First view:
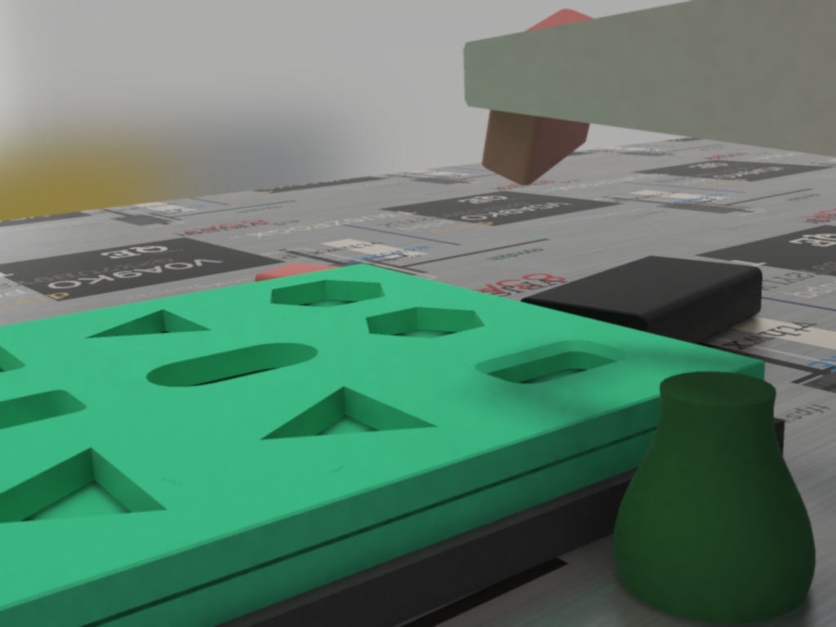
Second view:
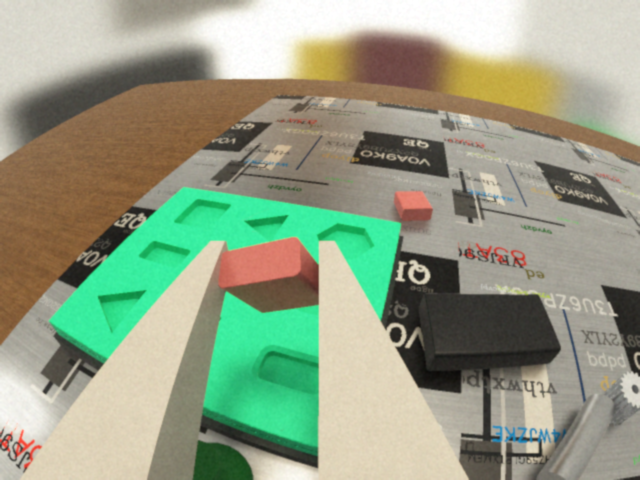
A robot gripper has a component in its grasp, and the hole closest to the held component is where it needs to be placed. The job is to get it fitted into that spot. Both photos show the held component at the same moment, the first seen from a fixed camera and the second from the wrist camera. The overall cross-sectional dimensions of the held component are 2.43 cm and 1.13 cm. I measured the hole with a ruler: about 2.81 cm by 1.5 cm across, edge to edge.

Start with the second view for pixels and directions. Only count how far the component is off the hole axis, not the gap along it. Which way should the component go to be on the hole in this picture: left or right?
left
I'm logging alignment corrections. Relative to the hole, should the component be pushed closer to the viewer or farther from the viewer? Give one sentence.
It should be pushed closer to the viewer.
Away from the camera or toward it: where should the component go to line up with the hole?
Toward it
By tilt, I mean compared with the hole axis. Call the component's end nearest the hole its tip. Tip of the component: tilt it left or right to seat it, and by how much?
Left by 20.5°
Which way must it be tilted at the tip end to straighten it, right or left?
left
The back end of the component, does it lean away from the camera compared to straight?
No
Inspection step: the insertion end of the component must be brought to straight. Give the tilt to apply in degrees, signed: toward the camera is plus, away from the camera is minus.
20.6°
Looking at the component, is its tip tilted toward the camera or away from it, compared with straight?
away
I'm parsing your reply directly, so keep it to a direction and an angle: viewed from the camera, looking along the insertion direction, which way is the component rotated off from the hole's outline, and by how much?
counterclockwise 17.3°
